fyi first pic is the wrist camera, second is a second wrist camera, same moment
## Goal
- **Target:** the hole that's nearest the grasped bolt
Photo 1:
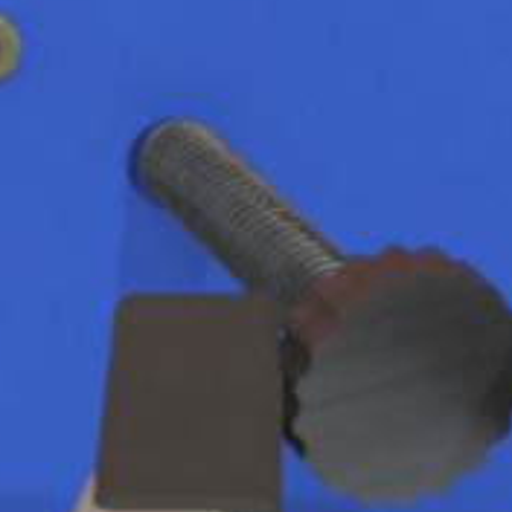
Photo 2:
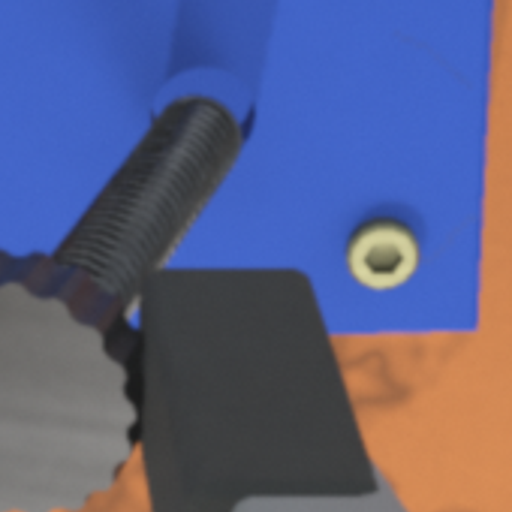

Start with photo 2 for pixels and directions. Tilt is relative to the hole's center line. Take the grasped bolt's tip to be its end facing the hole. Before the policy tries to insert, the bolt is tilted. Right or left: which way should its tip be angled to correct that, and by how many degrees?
Left, 18 degrees
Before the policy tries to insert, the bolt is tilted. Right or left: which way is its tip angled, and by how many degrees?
Right, 18 degrees
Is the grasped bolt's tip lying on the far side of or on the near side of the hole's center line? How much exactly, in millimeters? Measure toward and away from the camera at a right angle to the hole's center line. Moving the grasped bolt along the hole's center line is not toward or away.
far side, 0.7 mm
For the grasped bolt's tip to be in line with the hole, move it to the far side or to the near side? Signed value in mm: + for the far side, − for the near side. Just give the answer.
-0.7
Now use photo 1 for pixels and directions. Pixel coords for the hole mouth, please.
(176, 164)
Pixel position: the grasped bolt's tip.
(179, 157)
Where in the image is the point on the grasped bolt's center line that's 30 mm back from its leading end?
(408, 384)
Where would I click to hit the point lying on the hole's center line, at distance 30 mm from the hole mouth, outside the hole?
(207, 421)
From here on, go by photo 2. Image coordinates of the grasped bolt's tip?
(200, 135)
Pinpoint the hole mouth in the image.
(202, 116)
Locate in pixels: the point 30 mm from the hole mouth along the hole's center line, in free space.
(222, 386)
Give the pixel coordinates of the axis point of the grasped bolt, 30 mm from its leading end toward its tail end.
(10, 395)
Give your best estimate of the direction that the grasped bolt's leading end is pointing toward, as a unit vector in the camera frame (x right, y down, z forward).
[0.38, -0.48, 0.79]
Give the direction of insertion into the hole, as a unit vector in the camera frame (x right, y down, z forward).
[0.08, -0.50, 0.86]
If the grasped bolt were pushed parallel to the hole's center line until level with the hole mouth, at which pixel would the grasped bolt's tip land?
(199, 129)
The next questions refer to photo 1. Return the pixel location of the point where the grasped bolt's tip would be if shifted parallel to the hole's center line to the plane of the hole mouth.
(178, 151)
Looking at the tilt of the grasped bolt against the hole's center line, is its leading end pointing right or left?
left
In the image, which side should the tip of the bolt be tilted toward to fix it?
Right
